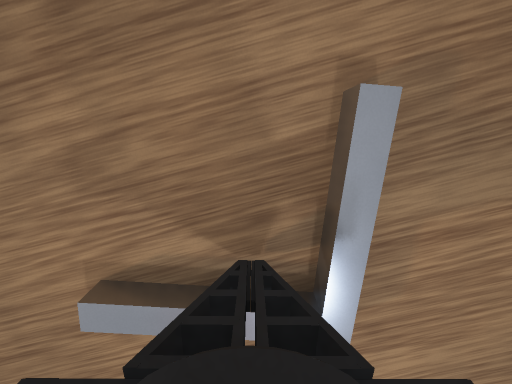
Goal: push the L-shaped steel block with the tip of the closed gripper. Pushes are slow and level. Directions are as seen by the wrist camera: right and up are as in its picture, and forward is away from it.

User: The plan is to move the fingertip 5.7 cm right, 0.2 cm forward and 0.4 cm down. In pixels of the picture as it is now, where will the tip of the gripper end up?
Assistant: (366, 271)

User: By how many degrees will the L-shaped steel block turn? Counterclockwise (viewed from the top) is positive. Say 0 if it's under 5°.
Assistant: 0
